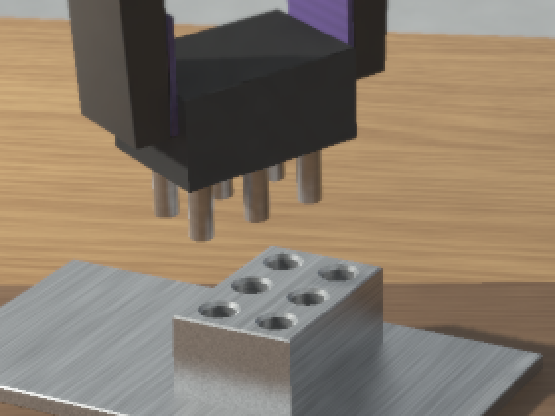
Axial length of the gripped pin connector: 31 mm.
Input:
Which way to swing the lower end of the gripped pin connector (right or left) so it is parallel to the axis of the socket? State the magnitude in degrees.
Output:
Left, 1 deg
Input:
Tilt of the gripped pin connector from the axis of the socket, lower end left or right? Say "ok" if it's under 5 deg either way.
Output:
ok
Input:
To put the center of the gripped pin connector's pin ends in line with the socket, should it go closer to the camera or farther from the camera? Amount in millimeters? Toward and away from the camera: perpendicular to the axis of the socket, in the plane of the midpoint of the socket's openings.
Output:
Closer, 4.1 mm
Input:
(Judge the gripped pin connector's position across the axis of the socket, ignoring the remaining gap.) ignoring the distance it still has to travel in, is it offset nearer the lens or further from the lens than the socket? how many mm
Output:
further from the lens, 4.1 mm
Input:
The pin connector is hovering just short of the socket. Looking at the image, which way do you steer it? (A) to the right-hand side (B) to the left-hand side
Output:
A
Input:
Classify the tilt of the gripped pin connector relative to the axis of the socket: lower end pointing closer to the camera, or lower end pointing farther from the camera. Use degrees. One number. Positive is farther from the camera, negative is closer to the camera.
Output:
4
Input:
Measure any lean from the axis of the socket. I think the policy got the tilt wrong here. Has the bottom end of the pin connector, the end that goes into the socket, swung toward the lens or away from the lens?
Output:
away
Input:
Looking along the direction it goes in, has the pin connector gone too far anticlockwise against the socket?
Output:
No
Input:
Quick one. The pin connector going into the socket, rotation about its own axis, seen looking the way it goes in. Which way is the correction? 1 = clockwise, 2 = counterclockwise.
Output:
2
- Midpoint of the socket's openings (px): (279, 290)
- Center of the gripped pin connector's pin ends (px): (238, 205)
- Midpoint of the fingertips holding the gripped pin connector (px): (236, 92)
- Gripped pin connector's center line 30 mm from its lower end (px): (233, 57)
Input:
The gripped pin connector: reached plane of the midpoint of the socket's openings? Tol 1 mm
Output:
No
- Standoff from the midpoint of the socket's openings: 15.6 mm
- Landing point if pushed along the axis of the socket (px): (240, 283)
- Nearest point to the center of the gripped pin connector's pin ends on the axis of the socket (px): (278, 212)
